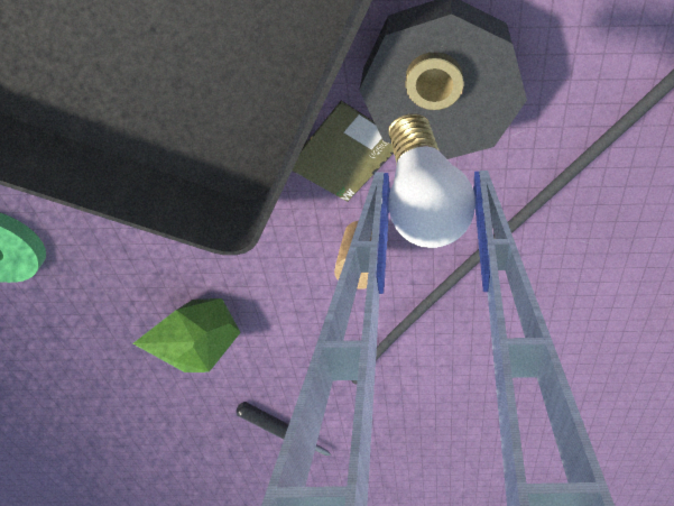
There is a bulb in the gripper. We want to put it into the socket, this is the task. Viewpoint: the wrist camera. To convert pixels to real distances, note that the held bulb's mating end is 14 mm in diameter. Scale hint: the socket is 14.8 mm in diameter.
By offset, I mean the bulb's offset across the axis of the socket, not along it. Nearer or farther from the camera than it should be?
nearer

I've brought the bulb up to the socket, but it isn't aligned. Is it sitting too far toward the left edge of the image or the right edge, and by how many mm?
The left edge, 9 mm

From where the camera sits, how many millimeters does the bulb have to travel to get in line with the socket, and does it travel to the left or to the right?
9 mm, to the right

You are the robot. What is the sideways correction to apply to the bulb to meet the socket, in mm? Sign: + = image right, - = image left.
+9 mm

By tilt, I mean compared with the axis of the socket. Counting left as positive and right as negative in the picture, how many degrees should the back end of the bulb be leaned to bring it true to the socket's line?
15°

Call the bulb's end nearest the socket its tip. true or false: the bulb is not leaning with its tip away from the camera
true
